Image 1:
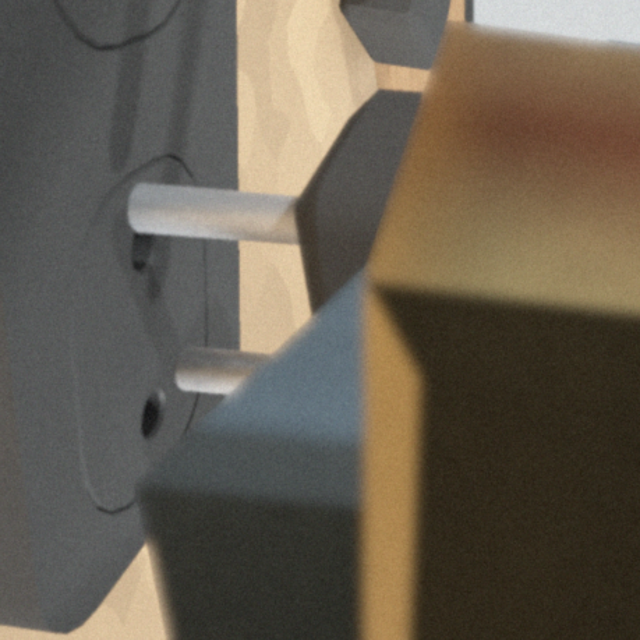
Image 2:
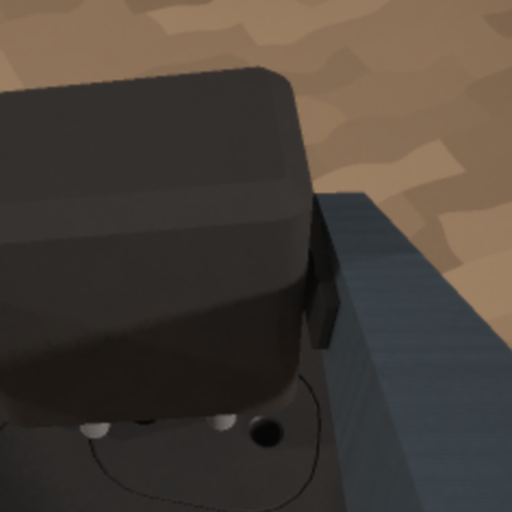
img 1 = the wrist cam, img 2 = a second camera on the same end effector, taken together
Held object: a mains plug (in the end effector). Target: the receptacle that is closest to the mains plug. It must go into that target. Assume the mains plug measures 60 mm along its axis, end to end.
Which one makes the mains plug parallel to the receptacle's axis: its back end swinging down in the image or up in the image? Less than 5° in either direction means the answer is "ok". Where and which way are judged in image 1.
ok
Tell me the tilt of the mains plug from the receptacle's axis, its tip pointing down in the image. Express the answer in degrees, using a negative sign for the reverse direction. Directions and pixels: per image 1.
3
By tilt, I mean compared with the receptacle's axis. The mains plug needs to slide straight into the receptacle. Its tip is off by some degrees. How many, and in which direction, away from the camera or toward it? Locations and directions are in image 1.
4 degrees, away from the camera.
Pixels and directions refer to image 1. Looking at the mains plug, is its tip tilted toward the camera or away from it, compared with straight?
away
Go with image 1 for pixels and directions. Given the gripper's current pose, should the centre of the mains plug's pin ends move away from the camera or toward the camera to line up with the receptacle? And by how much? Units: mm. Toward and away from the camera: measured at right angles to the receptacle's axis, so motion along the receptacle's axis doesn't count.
Away, 6.3 mm
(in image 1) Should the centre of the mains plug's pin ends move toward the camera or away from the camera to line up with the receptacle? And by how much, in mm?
Away, 6.3 mm
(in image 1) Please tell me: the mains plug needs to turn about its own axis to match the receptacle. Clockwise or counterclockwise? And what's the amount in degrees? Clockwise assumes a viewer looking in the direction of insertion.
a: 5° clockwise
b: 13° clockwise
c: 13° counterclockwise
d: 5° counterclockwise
b
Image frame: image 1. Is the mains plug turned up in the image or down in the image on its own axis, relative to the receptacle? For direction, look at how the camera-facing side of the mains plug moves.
Down
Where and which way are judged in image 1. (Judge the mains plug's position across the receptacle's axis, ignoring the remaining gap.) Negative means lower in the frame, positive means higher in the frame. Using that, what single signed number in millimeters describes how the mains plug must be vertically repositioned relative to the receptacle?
-4.2 mm
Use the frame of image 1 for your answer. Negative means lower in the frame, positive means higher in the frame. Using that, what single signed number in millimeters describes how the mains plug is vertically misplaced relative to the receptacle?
+4.2 mm
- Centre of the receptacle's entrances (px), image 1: x=149, y=333
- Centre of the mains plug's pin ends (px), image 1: x=159, y=292
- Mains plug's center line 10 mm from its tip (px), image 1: x=262, y=301
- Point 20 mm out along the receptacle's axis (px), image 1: x=345, y=362
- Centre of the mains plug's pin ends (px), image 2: x=157, y=422
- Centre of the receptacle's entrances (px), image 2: x=204, y=420
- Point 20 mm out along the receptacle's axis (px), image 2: x=211, y=348
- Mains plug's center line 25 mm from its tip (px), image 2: x=143, y=330
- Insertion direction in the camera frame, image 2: [0.03, 0.63, 0.78]
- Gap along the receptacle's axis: 2.9 mm
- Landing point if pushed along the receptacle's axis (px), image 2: x=157, y=432
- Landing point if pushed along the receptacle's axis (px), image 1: x=129, y=287
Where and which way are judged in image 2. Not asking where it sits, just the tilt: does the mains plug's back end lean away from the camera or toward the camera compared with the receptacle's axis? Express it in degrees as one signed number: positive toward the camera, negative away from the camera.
1
